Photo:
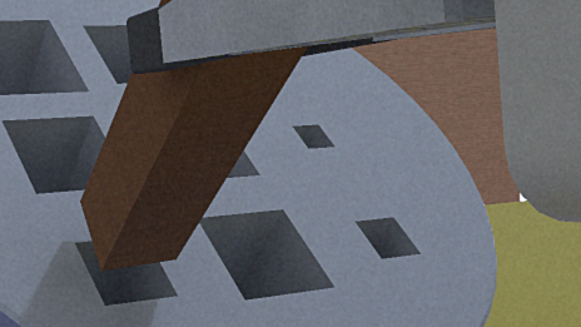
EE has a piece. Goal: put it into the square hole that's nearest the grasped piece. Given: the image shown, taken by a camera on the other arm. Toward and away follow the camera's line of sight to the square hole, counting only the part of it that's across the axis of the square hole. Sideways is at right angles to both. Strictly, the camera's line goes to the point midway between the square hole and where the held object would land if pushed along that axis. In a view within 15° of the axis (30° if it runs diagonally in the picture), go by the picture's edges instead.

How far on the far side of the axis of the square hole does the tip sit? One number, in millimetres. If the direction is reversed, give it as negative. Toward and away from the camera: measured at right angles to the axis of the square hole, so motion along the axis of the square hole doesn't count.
1.5
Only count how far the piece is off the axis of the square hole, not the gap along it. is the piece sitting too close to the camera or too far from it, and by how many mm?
too far from the camera, 1.5 mm
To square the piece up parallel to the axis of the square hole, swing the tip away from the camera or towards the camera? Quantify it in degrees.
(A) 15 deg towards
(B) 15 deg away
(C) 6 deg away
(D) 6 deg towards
A
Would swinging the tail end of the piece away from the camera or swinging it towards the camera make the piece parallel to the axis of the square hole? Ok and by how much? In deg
away, 15 deg
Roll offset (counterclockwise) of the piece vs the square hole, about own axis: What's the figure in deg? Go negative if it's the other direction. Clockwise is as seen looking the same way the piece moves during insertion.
-3
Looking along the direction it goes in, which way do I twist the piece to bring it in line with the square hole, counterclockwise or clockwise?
Twist it 3° counterclockwise.
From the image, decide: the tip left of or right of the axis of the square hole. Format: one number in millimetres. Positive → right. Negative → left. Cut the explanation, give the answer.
-4.0
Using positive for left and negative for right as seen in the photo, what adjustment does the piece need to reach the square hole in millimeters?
-4.0 mm
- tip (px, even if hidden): [127, 231]
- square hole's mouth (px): [125, 269]
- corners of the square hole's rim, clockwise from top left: [74, 242], [145, 235], [178, 295], [105, 305]
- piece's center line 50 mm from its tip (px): [178, 129]
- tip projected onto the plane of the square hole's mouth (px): [114, 259]
